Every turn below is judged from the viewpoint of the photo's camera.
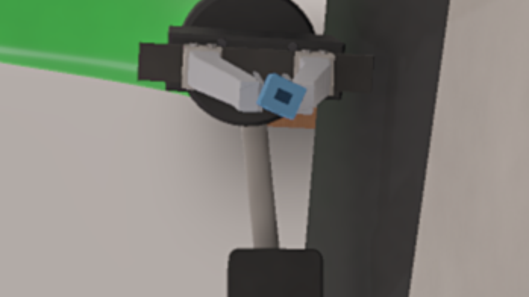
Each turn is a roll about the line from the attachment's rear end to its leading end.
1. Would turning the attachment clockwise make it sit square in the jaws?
No
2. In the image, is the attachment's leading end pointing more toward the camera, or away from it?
Toward
